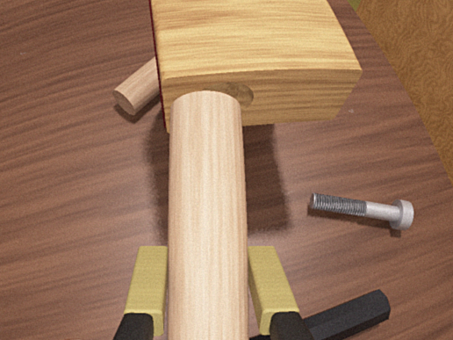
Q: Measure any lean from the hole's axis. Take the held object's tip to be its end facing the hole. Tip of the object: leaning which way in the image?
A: Right
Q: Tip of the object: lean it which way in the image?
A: Left
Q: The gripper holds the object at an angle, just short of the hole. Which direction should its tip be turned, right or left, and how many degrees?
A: Left, 8 degrees
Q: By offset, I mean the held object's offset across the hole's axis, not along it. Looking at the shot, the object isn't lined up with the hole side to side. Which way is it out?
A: Left
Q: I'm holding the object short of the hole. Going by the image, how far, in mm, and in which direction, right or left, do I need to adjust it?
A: 6.3 mm, right
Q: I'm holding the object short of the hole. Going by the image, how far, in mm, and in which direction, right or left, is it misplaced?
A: 6.3 mm, left
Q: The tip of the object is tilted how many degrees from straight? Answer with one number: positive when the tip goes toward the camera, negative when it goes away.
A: +2°
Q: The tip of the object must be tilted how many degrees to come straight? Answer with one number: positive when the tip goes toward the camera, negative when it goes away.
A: -2°
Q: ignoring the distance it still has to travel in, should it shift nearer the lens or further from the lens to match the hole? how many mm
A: further from the lens, 17.1 mm
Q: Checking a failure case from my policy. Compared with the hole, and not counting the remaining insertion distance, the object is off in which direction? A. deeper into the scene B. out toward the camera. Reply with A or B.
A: B
